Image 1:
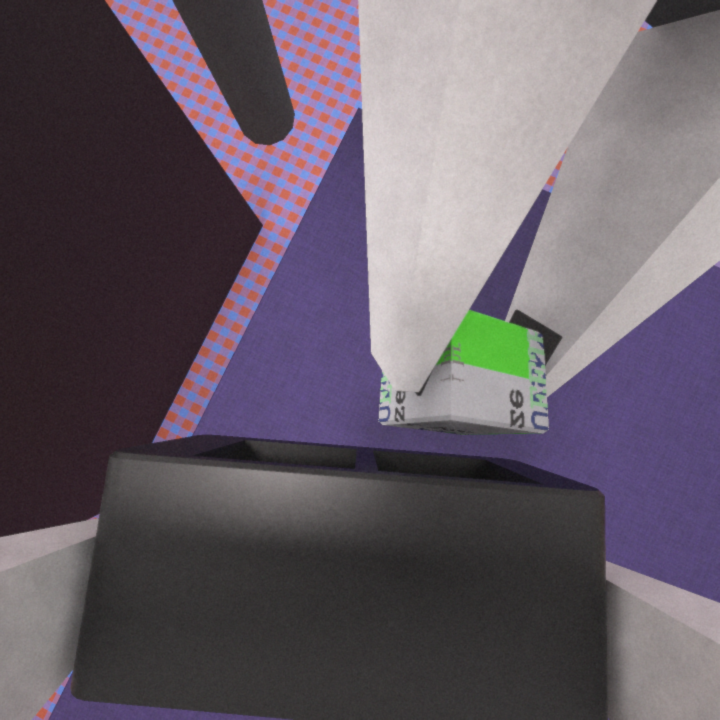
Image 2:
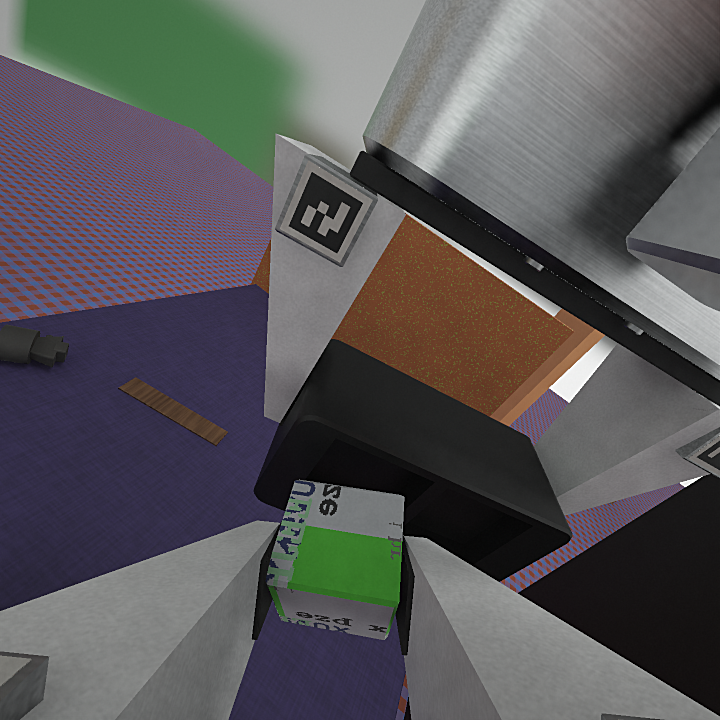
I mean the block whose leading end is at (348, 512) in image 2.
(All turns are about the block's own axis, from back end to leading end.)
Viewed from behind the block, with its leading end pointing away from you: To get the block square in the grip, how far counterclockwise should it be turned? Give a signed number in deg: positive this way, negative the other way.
-3

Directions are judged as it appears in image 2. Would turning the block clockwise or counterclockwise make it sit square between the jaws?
Clockwise

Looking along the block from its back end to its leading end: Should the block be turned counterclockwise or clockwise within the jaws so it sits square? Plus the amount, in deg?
Clockwise, 3°

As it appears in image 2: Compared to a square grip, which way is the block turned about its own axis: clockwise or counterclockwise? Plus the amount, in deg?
Counterclockwise, 3°
